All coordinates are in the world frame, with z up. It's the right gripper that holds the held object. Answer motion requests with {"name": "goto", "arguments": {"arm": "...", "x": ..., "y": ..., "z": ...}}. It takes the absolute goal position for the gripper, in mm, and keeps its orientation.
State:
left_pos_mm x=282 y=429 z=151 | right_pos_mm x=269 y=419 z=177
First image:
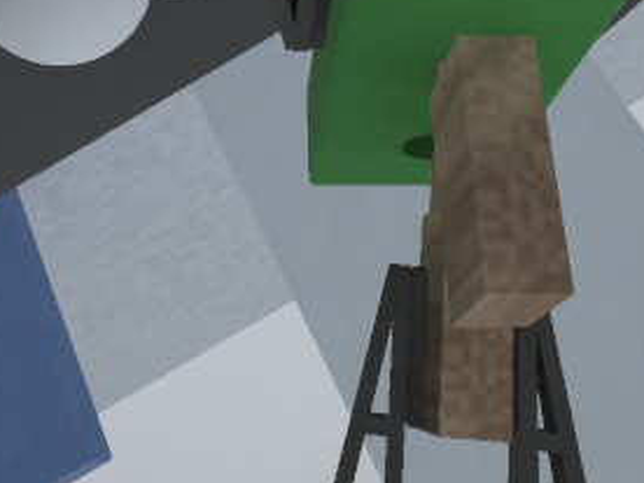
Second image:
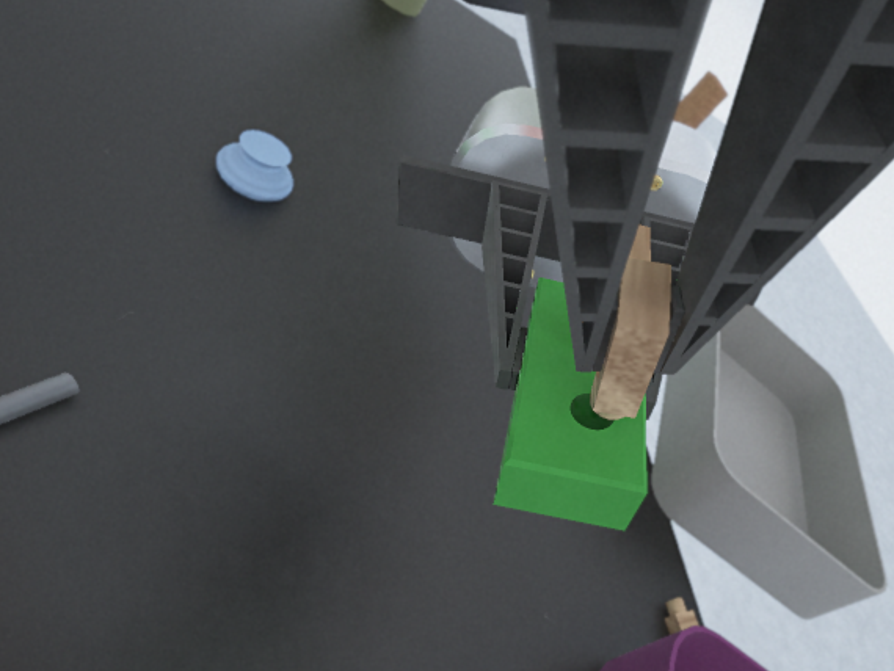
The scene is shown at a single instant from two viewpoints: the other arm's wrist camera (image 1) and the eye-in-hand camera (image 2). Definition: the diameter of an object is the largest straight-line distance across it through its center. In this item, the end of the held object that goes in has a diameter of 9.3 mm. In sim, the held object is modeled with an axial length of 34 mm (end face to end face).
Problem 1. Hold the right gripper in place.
{"name": "goto", "arguments": {"arm": "right", "x": 269, "y": 419, "z": 177}}
